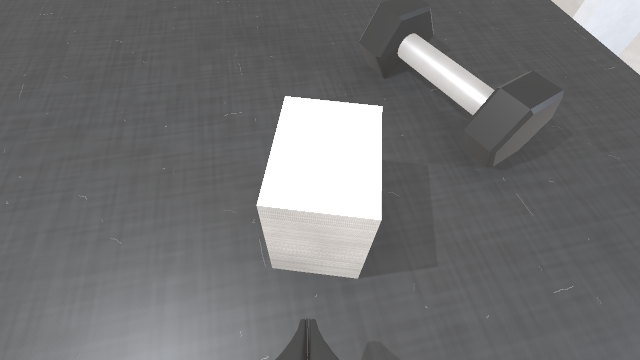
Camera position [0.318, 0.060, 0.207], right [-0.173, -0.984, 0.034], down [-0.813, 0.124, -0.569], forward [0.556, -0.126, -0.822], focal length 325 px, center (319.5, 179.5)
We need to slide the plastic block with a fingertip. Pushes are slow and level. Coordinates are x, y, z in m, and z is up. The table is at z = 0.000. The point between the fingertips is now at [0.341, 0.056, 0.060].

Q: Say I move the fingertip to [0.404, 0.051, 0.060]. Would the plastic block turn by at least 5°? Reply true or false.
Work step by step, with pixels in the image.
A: The push goes from [307, 336] to [298, 203].
In the image, it goes mostly up.
The center of mass is at [323, 192]. Projected to the push's height, it's at [325, 173].
The push's line passes left of the center of mass.
Pushing up, left of the center of mass, turns it clockwise.
Answer: true

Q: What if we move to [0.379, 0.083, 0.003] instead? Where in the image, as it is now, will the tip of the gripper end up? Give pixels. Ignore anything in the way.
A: [253, 293]

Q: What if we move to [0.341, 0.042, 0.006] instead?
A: [332, 348]

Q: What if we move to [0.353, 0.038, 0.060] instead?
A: [342, 298]

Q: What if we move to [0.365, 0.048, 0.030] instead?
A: [315, 294]

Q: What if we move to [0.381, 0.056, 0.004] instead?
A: [297, 281]

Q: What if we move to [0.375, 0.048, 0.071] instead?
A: [312, 244]

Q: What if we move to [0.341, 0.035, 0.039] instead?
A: [351, 335]
